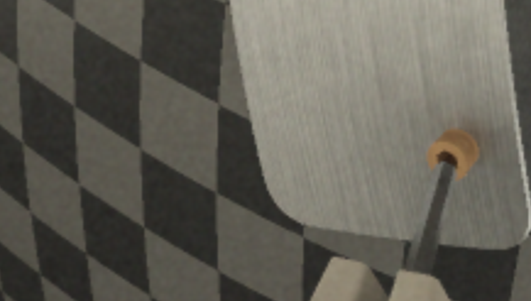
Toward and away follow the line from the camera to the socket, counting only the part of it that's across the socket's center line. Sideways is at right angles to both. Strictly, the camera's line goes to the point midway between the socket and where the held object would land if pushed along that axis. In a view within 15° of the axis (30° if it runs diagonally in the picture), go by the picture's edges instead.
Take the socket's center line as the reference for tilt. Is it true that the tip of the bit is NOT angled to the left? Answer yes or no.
no

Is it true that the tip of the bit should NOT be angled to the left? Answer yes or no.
yes

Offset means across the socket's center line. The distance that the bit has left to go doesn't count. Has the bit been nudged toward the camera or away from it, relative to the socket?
Toward it

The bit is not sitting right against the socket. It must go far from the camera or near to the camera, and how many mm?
Far from the camera, by 1.9 mm.

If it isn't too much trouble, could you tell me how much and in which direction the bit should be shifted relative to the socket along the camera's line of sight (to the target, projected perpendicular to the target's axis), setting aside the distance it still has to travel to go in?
1.9 mm away from the camera

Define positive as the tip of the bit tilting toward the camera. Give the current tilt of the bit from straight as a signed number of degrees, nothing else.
10

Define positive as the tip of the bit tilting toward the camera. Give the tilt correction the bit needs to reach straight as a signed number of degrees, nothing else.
-10

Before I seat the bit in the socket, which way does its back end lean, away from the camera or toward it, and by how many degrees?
Away from the camera, by 10 degrees.
